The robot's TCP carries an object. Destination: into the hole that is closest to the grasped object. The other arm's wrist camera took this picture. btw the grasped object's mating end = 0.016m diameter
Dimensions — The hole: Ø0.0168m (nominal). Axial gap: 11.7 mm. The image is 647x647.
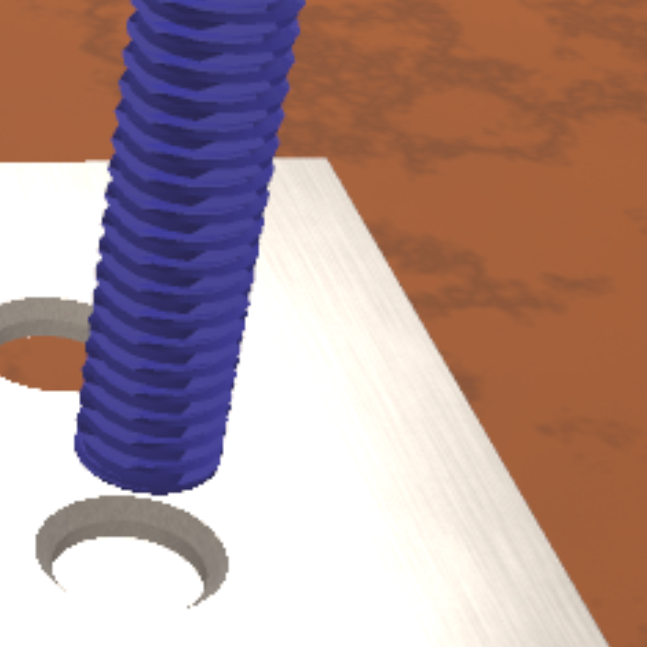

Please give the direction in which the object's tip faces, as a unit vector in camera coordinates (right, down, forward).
[-0.08, 0.78, 0.62]
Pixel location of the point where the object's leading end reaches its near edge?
[140, 493]
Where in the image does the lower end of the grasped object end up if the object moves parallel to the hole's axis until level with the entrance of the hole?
[132, 544]
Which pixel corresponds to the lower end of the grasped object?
[146, 455]
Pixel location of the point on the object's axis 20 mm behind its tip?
[172, 287]
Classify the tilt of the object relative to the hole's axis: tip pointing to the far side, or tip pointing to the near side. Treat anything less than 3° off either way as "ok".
ok
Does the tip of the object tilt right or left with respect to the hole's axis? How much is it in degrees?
0°
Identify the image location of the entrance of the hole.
[131, 553]
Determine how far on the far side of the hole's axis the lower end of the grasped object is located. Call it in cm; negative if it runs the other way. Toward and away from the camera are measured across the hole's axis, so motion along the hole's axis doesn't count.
+0.16
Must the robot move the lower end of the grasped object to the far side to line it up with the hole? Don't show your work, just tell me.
no
